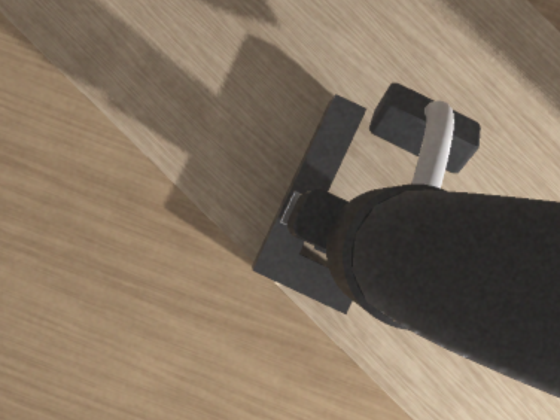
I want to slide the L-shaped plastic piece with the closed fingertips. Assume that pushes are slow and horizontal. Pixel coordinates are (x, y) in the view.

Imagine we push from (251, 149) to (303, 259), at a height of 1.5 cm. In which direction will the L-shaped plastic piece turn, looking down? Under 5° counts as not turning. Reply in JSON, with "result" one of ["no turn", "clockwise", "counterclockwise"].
{"result": "counterclockwise"}

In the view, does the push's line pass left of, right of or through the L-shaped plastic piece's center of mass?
Left of it

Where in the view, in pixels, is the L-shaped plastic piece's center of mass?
(310, 214)
